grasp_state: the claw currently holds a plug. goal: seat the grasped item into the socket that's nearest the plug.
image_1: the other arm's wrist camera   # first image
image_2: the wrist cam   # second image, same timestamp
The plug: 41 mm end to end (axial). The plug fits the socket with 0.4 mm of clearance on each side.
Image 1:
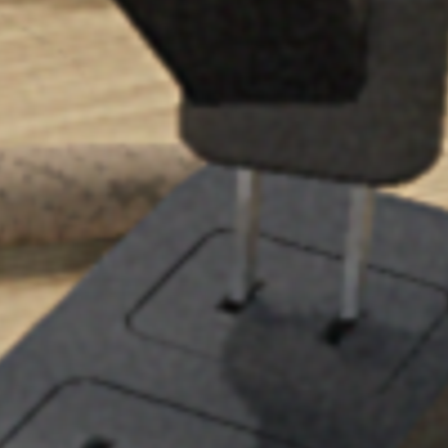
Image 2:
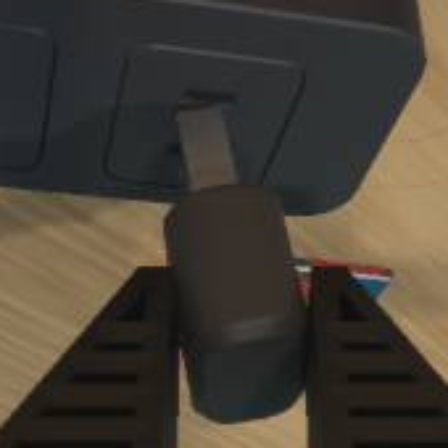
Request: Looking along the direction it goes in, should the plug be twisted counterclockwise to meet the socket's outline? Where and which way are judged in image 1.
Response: No.
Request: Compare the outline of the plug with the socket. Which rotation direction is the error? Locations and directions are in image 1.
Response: Counterclockwise
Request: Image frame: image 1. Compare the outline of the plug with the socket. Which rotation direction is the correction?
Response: Clockwise
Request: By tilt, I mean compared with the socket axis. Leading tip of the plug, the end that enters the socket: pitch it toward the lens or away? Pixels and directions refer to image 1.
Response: Away
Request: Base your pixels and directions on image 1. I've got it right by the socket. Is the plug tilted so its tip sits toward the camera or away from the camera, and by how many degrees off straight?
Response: Tip toward the camera, 8°
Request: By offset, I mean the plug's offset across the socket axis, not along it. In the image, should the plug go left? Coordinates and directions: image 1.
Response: Yes
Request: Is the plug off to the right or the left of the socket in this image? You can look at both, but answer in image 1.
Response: The right
